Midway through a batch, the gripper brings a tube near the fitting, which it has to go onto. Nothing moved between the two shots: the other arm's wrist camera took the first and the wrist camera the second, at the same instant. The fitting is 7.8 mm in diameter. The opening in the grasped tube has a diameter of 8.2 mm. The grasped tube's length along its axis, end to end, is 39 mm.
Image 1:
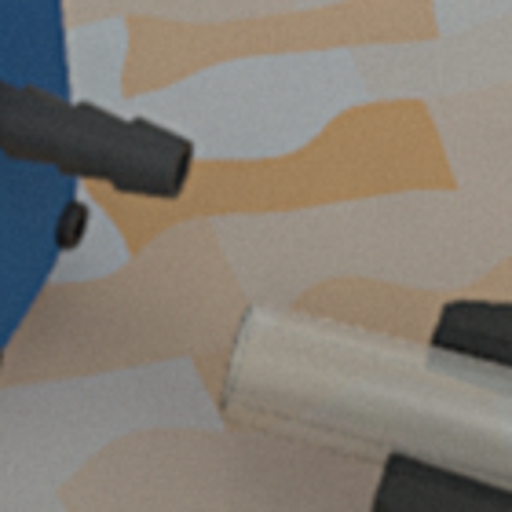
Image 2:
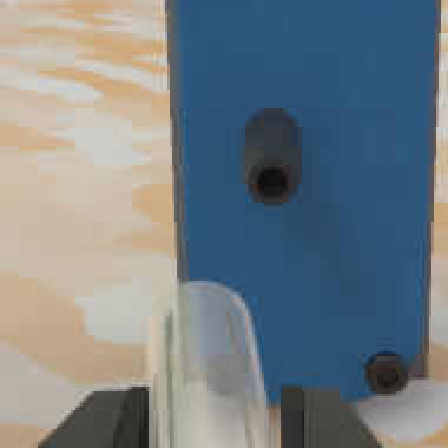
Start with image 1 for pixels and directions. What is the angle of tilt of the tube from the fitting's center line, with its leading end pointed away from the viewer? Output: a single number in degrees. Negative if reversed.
-5
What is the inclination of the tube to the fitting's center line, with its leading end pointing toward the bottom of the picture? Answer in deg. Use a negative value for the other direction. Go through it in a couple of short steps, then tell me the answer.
Leading end at [236, 359]
20 mm back along its center line: [435, 414]
If it were straight, that would be at [432, 426]
The difference has a component of 10.7 px toward the top of the picture
At about 10.49 px/mm, that's 10.7 / 10.49 = 1.0 mm
Its rear end leans asin(1.0 / 20) = 3° that way, so its leading end points toward the bottom of the picture
Answer: +3
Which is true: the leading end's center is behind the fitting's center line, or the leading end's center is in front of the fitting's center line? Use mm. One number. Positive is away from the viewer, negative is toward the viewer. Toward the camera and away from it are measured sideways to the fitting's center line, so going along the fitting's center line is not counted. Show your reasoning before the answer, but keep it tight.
Image 1: leading end at [236, 359], fitting at [181, 170]
Image 2: leading end at [199, 327], fitting at [272, 182]
Let g be the gap along the axis, d the offset away from image 1's camera, and s the offset downward in image 1
s ≈ 16.0 mm
In image 1 it looks 10.6 mm out along the axis: 0.96 g + 0.27 d - 0.02 s = 10.6
In image 2 it looks 17.1 mm out along the axis: 0.27 g + 0.76 d + 0.58 s = 17.1
Solving: g = 9.4 mm, d = 6.9 mm
Answer: +6.9
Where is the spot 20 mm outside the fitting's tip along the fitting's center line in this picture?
[380, 229]
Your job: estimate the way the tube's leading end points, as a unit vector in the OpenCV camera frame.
[-0.95, -0.24, 0.18]
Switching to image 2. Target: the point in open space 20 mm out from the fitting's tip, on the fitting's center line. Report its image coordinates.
[272, 234]
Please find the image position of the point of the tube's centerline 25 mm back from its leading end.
[210, 433]
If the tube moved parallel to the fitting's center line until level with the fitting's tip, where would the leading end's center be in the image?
[203, 298]
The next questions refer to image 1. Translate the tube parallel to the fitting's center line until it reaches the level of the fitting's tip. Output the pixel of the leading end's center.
[149, 330]
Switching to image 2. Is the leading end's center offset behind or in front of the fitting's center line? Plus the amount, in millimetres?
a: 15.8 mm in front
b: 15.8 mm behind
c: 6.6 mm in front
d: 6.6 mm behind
b
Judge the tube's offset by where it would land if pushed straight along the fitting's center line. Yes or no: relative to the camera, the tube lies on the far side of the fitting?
Yes
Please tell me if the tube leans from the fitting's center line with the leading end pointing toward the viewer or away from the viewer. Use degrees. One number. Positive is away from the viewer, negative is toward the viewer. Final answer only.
-2
